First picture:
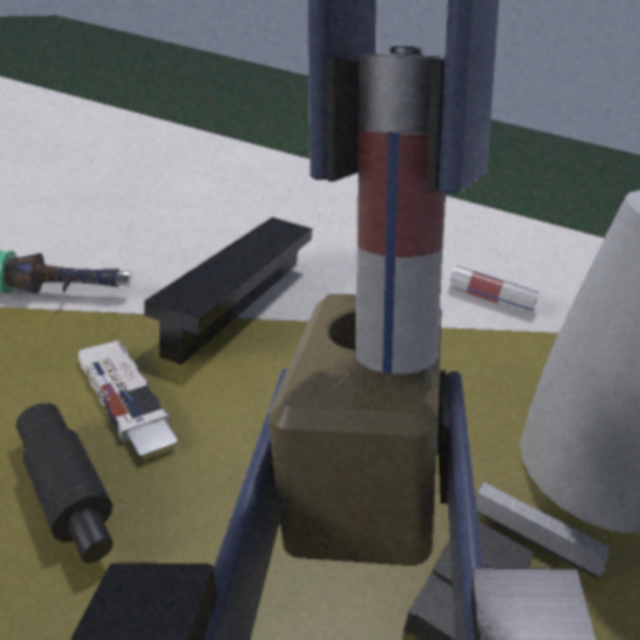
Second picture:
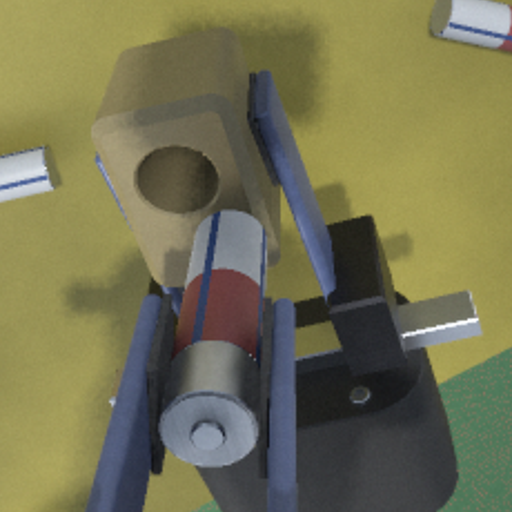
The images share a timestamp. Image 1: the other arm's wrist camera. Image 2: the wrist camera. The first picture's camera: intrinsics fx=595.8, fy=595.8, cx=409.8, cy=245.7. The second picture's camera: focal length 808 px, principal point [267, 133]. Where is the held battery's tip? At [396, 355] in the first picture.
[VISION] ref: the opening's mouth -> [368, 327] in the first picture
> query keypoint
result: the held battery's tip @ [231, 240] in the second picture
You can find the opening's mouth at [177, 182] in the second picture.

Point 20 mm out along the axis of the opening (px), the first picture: [366, 234]
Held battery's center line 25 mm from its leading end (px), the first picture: [401, 216]
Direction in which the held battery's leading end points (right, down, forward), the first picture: [-0.04, 0.96, 0.28]
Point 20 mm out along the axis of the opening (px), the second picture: [165, 249]
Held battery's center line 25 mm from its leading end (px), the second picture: [221, 320]
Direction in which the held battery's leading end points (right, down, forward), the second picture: [0.02, -0.41, 0.91]
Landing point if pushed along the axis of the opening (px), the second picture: [231, 230]
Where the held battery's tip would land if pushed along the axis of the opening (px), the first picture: [396, 370]
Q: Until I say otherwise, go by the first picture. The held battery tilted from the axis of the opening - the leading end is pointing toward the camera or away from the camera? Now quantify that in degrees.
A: Toward, 7°
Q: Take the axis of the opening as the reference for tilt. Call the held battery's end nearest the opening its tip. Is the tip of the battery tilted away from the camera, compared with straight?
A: No
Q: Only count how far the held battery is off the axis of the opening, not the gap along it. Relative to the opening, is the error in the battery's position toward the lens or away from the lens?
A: Toward the lens
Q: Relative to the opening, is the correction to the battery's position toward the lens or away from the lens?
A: Away from the lens
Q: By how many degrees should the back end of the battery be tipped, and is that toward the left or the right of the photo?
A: 2°, toward the left.
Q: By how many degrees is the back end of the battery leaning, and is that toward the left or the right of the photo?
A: 2°, toward the right.
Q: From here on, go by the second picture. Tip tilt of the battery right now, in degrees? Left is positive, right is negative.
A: -2°
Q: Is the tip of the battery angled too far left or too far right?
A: Too far right
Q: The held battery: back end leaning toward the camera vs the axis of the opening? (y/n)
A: Yes
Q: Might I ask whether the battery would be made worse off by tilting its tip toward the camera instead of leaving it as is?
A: No
